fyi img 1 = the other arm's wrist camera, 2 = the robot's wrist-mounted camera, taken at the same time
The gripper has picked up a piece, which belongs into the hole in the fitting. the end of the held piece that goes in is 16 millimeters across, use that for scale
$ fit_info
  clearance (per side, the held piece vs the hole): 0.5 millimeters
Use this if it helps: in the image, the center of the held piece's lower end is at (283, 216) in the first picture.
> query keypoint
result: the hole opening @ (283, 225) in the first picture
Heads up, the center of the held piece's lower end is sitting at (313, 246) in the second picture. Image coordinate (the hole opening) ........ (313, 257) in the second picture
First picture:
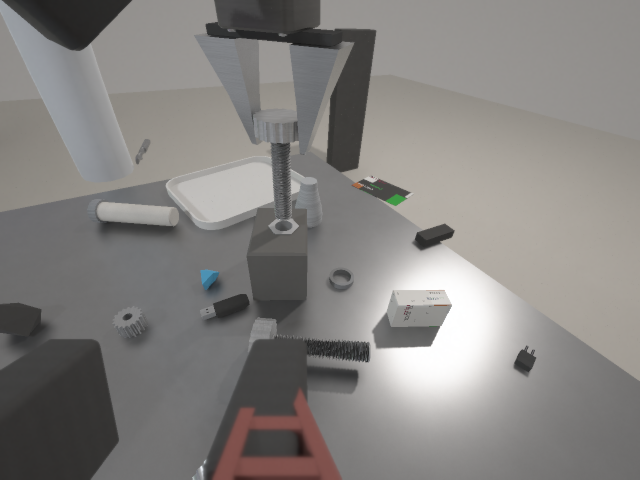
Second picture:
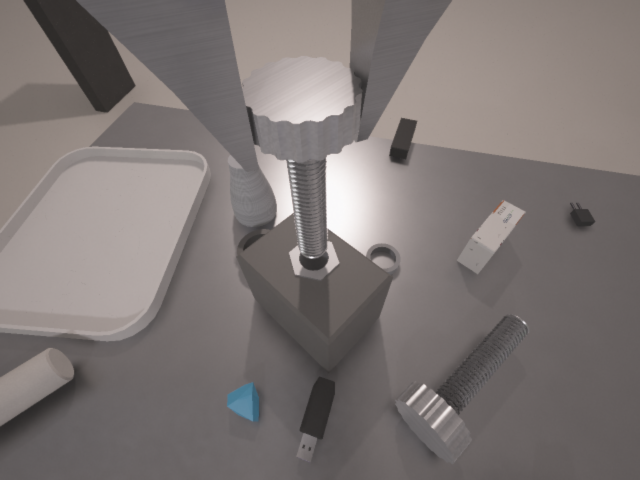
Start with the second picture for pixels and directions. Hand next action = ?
It's lined up and straight, so push it straight in.
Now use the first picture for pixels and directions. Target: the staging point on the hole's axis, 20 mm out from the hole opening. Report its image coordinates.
(282, 208)
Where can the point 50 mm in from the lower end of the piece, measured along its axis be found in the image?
(281, 166)
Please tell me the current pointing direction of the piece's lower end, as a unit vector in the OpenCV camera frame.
[-0.05, 0.78, 0.62]
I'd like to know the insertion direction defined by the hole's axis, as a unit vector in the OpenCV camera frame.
[-0.05, 0.78, 0.63]
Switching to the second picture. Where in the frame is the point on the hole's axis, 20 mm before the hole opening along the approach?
(312, 237)
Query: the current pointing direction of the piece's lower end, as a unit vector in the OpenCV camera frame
[0.02, 0.58, 0.82]
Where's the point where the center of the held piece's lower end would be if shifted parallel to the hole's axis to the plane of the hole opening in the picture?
(313, 257)
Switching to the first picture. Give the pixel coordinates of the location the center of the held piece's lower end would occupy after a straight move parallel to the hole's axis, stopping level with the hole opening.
(283, 225)
